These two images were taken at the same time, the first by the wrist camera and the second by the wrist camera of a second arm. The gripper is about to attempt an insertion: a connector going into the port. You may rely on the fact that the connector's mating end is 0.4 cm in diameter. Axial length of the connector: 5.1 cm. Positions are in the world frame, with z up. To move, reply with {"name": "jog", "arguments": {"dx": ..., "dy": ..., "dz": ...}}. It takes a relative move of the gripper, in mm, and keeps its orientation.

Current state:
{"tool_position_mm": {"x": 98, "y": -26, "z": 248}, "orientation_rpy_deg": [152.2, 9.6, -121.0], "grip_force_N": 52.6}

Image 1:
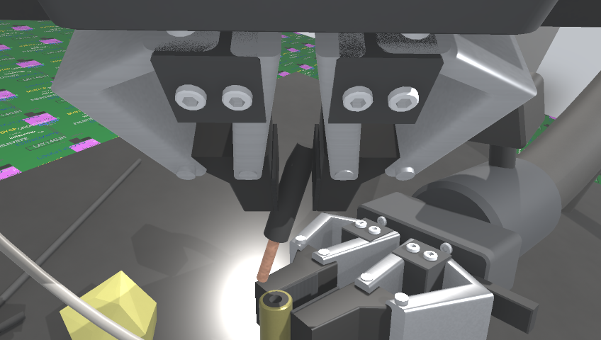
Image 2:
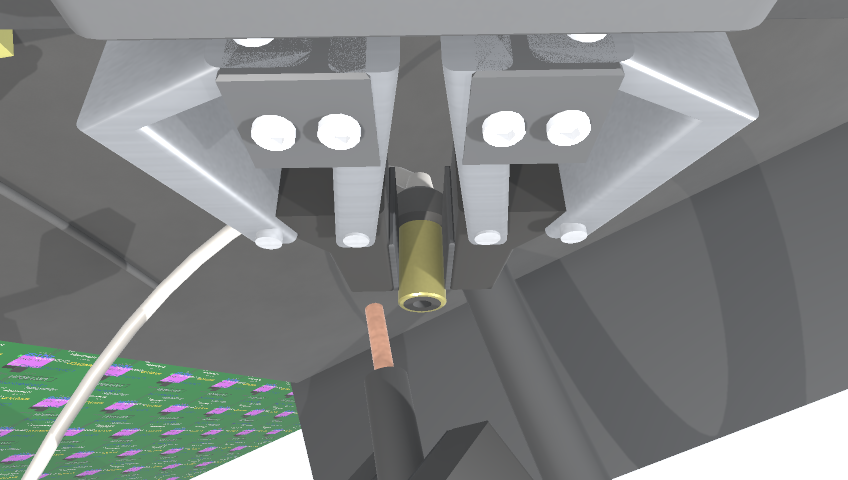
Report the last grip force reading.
52.6 N

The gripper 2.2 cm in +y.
{"name": "jog", "arguments": {"dx": 0, "dy": 22, "dz": 0}}
